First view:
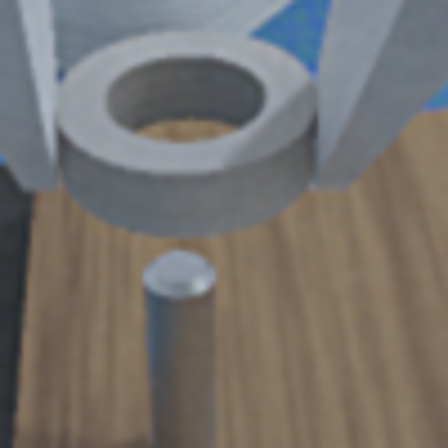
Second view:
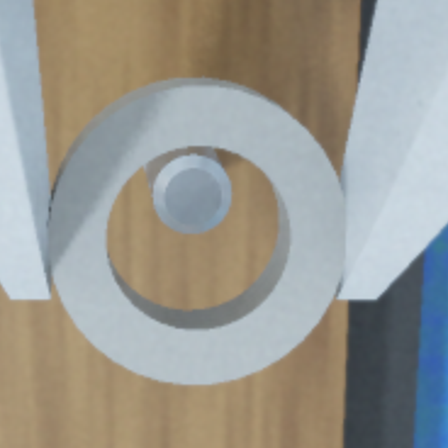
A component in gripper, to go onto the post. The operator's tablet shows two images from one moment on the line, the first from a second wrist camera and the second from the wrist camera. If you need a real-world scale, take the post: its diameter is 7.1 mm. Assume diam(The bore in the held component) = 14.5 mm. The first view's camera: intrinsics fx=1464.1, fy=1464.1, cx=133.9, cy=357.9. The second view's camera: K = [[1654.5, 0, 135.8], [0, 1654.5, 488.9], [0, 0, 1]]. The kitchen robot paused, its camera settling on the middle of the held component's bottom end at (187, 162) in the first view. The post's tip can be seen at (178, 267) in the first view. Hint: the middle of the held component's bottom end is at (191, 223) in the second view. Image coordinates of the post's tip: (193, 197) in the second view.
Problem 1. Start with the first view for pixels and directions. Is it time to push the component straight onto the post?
Yes. It's lined up and straight, so guide it straight on.
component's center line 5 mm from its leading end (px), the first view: (186, 116)
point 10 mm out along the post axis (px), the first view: (176, 180)
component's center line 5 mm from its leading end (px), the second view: (196, 234)
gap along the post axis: 12.0 mm
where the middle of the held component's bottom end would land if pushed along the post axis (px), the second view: (181, 194)
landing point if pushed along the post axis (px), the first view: (189, 267)
